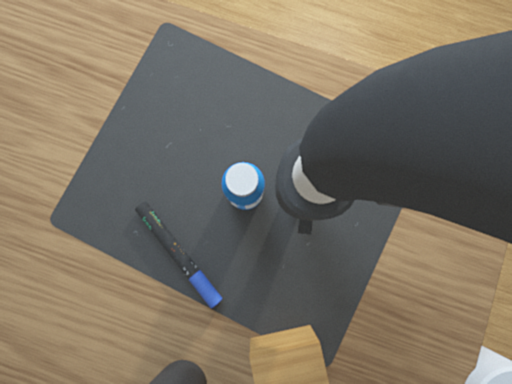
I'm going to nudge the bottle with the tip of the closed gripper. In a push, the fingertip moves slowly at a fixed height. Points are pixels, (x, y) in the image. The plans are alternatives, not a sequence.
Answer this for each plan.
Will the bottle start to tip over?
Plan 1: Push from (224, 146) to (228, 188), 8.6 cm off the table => Yes.
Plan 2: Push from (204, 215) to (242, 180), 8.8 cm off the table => Yes.
